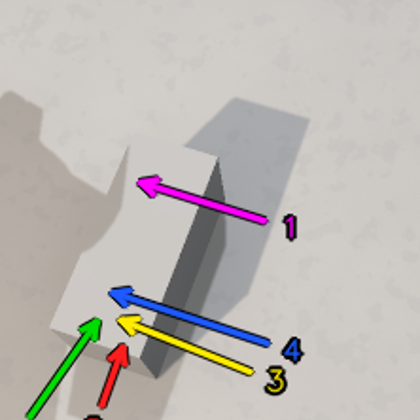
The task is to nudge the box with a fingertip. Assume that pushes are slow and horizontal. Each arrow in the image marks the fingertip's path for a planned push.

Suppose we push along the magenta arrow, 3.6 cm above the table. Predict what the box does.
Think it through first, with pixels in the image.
The push goes from (264, 220) to (140, 182).
In the image, it goes mostly left.
The center of mass is at (145, 257). Projected to the push's height, it's at (139, 245).
The push's line passes above the center of mass.
Pushing left, above the center of mass, turns it counterclockwise.
Answer: It slides, and turns counterclockwise by about 45° (seen from above).
